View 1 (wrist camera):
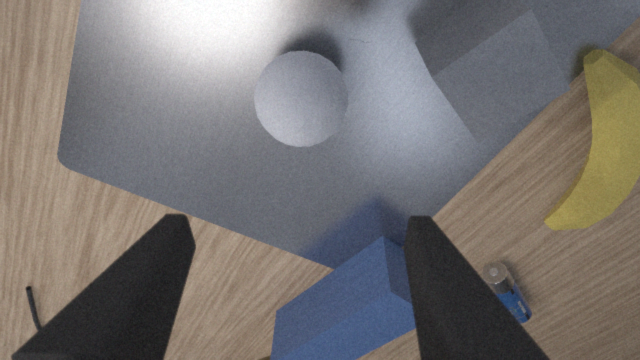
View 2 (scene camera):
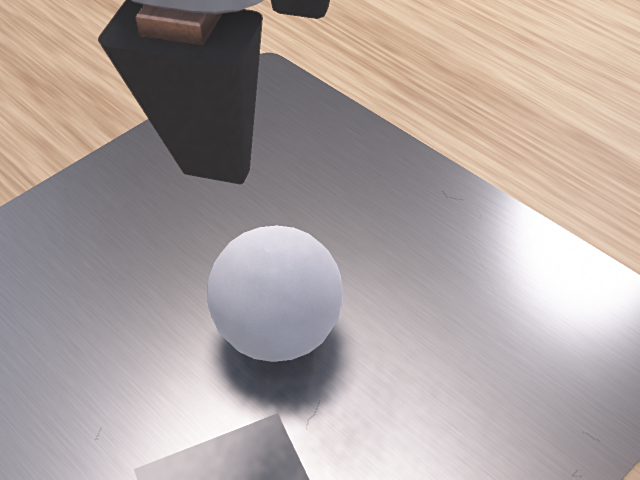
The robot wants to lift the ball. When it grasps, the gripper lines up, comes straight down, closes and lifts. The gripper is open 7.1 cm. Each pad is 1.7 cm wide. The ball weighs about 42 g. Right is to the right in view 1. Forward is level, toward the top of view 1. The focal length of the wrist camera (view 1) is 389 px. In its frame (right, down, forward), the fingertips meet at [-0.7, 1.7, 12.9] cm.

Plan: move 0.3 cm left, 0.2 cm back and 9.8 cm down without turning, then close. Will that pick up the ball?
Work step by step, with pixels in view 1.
Open fingertips: [238, 100] and [371, 100]
Their height above the table: 3.2 cm
Way in: clear.
The fingers overlap it by 1.9 cm from their tips.
Width at the pads: 4.8 cm
Once gripped, the pads press on it about 10° from head-on.
Weight: about 42 g
Center of mass: [301, 99], 0.3 cm horizontally from the middle of where it's gripped
The pads can hold that.
Answer: Yes.
